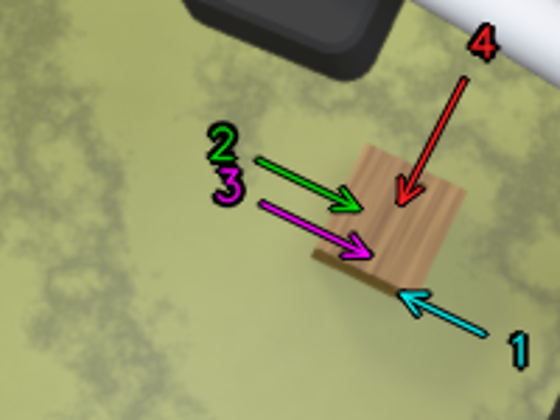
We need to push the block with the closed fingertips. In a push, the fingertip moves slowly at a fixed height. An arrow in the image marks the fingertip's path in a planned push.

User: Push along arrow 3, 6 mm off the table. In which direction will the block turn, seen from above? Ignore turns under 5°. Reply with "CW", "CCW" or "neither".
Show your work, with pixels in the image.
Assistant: The push goes from [262, 203] to [368, 255].
In the image, it goes mostly right.
The center of mass is at [387, 224].
The push's line passes below the center of mass.
Pushing right, below the center of mass, turns it counterclockwise.
Answer: CCW
